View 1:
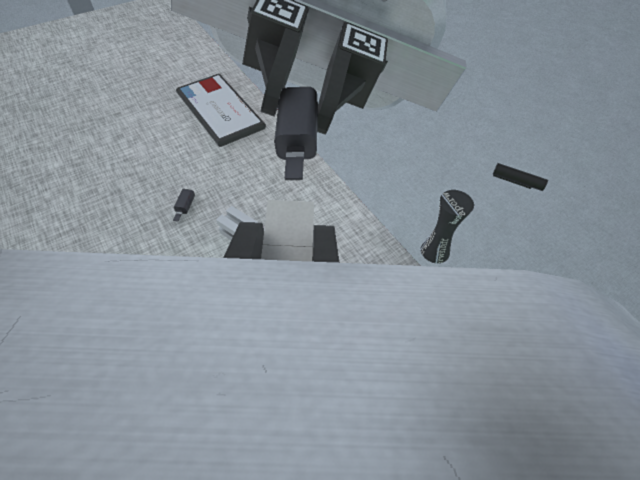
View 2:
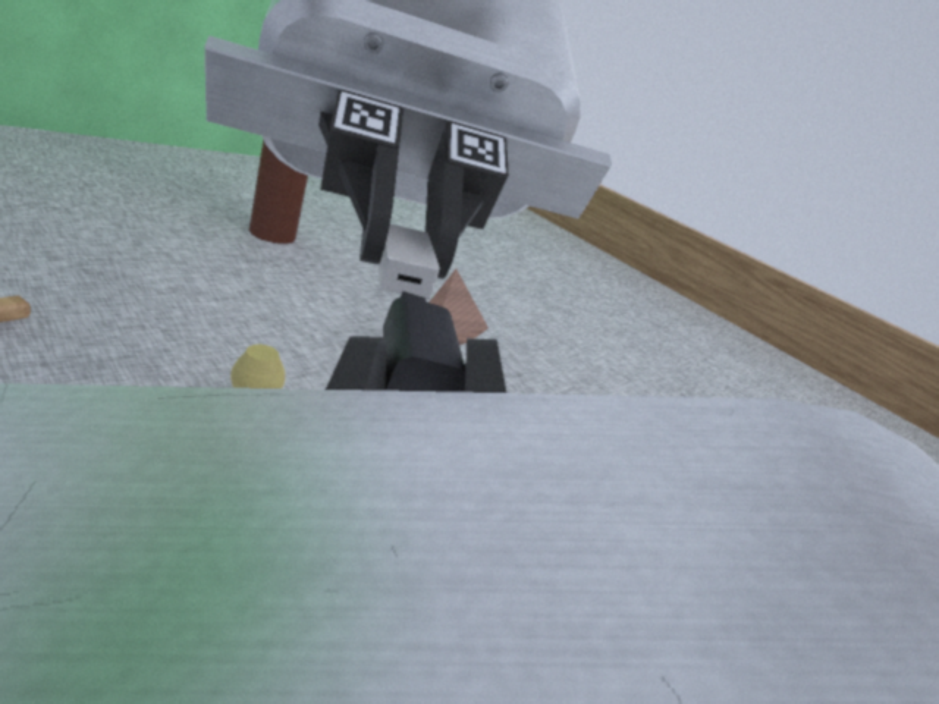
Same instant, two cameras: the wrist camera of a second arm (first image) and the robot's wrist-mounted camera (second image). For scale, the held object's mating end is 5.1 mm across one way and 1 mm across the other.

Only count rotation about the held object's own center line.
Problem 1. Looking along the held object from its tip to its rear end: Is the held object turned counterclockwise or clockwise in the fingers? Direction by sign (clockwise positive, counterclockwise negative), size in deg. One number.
-20
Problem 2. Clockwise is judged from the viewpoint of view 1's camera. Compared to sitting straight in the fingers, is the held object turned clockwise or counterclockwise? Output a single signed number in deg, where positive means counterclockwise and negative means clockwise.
20
